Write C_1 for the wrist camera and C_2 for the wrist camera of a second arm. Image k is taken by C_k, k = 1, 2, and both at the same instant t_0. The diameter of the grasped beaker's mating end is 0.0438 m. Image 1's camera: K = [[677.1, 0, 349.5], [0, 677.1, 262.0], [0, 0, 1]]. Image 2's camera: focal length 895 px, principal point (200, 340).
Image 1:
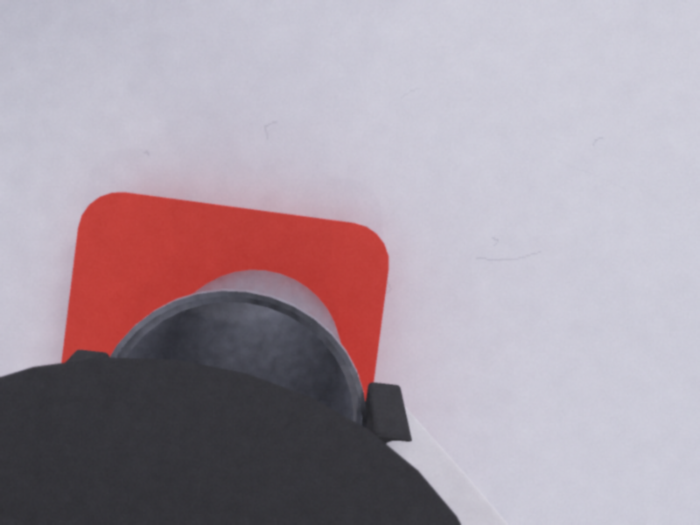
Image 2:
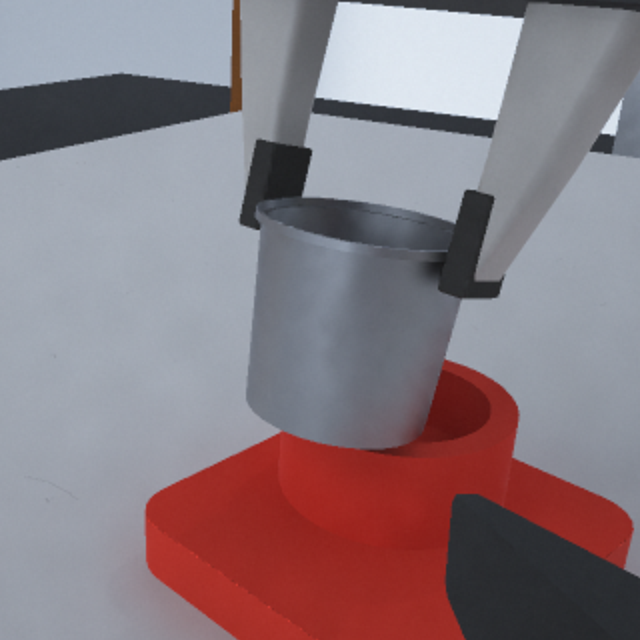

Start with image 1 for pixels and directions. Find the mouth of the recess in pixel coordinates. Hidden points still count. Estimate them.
(235, 436)

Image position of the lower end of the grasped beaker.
(255, 353)

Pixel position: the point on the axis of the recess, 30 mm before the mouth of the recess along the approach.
(222, 475)

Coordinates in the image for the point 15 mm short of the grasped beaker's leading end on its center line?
(249, 372)

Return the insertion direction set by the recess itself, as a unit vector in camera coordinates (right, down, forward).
[-0.08, -0.03, 1.00]

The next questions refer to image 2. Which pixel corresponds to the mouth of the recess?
(398, 397)

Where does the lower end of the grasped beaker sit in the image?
(334, 407)

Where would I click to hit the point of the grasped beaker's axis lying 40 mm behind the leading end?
(363, 249)

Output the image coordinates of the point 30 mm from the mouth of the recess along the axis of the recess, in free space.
(410, 289)

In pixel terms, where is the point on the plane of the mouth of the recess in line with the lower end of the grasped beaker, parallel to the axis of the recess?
(333, 422)

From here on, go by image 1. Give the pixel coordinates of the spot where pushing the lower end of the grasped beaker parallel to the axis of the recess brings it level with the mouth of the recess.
(256, 351)

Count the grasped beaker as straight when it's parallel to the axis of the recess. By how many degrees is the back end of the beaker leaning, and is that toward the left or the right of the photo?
2°, toward the left.

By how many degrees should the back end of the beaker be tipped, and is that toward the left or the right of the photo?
2°, toward the right.

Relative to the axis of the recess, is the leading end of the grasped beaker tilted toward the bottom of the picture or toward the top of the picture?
Up

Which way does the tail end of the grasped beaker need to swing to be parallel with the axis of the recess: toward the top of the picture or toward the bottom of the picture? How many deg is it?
Up, 7 degrees

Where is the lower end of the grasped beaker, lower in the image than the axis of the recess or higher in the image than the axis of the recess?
Higher

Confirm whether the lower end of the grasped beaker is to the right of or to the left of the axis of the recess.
Right

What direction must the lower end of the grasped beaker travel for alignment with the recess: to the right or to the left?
Left
